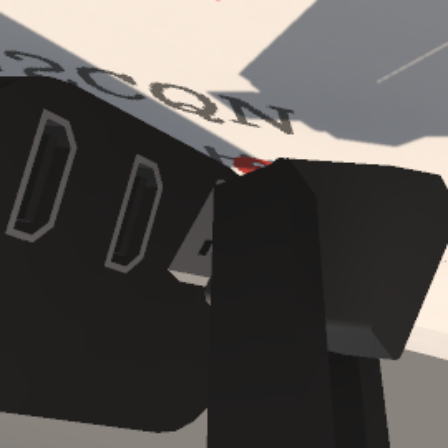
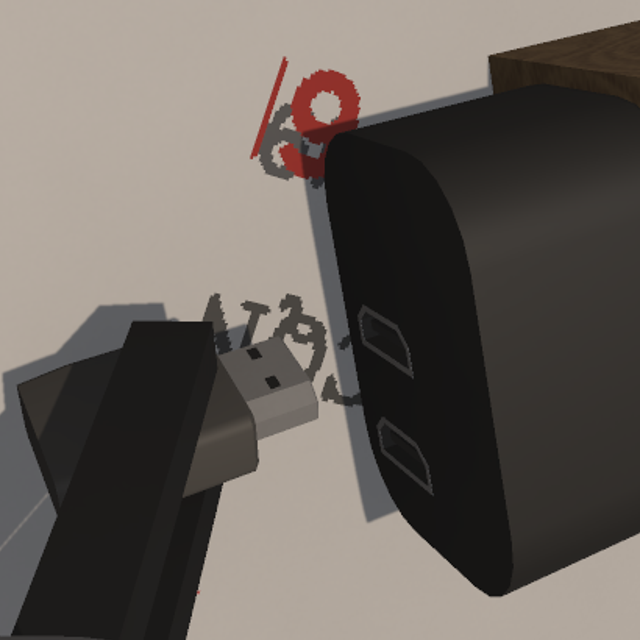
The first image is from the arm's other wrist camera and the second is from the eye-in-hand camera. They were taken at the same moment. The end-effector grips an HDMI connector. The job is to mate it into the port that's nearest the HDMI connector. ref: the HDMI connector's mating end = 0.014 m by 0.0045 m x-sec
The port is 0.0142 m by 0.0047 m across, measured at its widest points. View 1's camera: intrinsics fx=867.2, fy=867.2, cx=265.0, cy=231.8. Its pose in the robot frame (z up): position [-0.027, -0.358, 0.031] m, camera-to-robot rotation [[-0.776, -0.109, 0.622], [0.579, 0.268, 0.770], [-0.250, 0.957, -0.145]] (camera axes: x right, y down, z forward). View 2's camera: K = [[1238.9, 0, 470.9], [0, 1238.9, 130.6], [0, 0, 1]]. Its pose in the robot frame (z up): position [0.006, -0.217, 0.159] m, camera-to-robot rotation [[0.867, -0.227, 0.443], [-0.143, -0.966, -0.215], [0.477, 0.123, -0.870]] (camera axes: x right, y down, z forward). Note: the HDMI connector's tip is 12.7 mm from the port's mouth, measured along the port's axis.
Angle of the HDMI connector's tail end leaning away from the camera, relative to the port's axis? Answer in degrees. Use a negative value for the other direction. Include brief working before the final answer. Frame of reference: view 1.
Tip at [201, 233]
30 mm back along its center line: [404, 263]
If it were straight, that would be at [404, 263]
The difference has a component of 0.0 px farther from the camera
At about 4.58 px/mm, that's 0.0 / 4.58 = 0.0 mm
Its tail end leans asin(0.0 / 30) = 0° that way
=> 0
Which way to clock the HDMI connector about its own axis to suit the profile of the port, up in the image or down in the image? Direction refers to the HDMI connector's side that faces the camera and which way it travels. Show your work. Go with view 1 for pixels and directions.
Across its tip, its midline runs from [176, 279] to [225, 190]
Matched to the port, that would run from [186, 285] to [215, 182]
So it's rolled about 19° up in the image
=> down
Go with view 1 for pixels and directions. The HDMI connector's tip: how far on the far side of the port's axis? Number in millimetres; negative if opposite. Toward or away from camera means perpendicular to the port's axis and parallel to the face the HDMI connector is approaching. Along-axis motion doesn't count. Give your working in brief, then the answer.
View 1: tip at [201, 233], port at [137, 216]
View 2: tip at [296, 371], port at [383, 337]
Let g be the gap along the axis, d the offset away from view 1's camera, and s the offset downward in view 1
s ≈ 1.0 mm
In view 1 it looks 8.4 mm out along the axis: 0.68 g + 0.73 d = 8.4
In view 2 it looks 11.6 mm out along the axis: 0.94 g - 0.07 d - 0.33 s = 11.6
Solving: g = 12.7 mm, d = -0.3 mm
=> -0.3
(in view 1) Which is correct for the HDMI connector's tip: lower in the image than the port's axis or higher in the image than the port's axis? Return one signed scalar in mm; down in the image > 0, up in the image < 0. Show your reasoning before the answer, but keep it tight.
Tip at [201, 233], port at [137, 216]
Gap along the axis ≈ 12.7 mm
Pushed straight in, it lands at [134, 223]
Its miss has a component of 7.5 px down in the image
Scale that way ≈ 7.23 px/mm
Offset = 7.5 / 7.23 = 1.0 mm
=> +1.0
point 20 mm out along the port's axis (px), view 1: [247, 231]
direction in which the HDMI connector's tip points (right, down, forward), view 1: [-0.78, -0.11, 0.62]
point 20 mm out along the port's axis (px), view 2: [238, 386]
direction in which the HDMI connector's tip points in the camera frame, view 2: [0.87, -0.23, 0.44]
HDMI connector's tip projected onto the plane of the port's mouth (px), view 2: [386, 340]
